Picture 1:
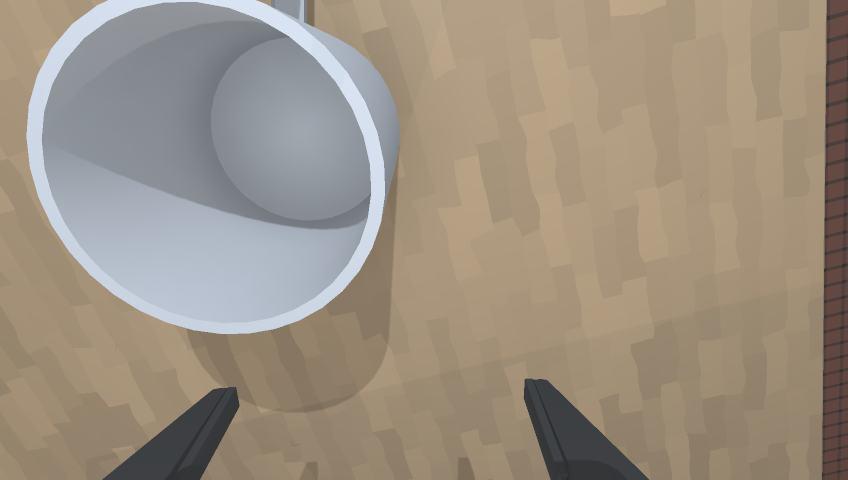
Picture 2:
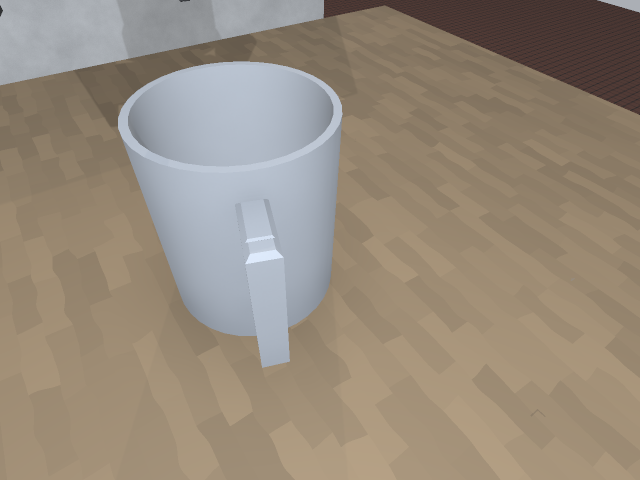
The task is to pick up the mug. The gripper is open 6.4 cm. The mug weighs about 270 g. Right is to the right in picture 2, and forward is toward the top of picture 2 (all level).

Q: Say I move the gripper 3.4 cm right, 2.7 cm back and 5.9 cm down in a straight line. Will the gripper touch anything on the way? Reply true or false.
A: false
